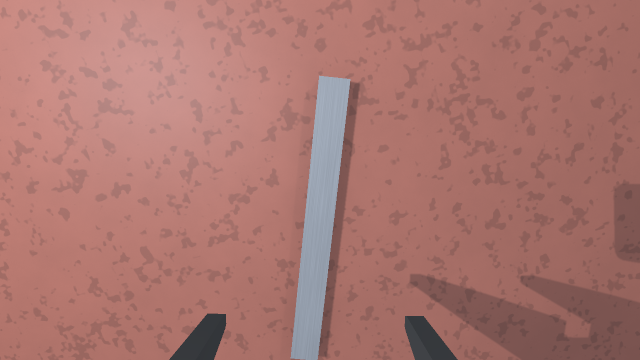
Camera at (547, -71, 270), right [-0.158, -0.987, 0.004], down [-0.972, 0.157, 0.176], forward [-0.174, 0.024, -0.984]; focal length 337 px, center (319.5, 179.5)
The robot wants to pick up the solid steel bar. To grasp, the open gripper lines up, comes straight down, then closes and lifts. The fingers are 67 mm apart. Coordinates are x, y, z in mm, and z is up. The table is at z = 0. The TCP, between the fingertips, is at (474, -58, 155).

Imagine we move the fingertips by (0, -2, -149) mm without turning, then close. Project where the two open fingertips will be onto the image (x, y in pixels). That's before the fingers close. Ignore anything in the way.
(277, 211) and (360, 212)

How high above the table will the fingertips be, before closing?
6 mm

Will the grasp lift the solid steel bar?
Yes

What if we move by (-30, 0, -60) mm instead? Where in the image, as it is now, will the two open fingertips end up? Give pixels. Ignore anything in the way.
(265, 304) and (384, 306)

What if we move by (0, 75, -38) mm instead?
(98, 295) and (234, 297)
